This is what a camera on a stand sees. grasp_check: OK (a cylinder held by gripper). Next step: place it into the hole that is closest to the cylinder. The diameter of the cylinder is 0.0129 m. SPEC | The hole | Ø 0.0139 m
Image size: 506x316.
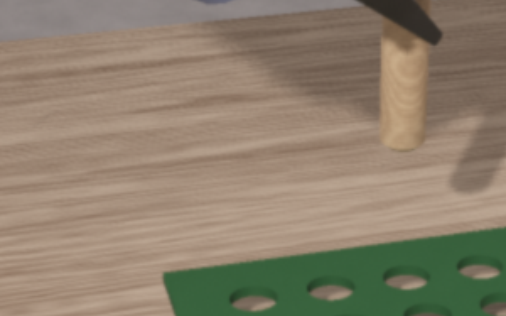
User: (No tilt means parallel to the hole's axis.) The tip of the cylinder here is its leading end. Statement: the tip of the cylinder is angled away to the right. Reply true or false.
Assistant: false
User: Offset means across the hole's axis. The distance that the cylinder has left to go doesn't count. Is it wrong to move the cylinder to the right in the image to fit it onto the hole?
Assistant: No
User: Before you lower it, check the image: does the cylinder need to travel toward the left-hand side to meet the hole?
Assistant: No
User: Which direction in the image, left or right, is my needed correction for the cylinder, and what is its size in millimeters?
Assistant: Right, 1.0 mm
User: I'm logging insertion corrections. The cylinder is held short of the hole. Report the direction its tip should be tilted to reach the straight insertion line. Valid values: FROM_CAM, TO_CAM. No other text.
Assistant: TO_CAM
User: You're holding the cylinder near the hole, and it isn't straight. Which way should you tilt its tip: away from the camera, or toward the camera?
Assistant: toward
